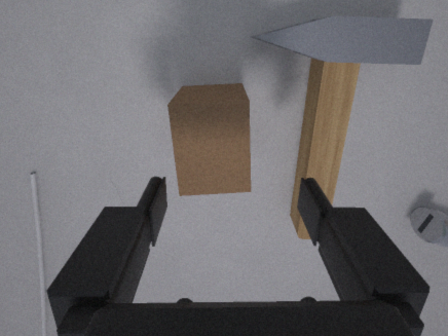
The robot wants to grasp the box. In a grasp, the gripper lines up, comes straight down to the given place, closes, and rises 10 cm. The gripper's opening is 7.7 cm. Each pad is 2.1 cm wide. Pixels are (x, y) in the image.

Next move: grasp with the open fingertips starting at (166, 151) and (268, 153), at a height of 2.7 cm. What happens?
It's held firmly, and lifts cleanly.
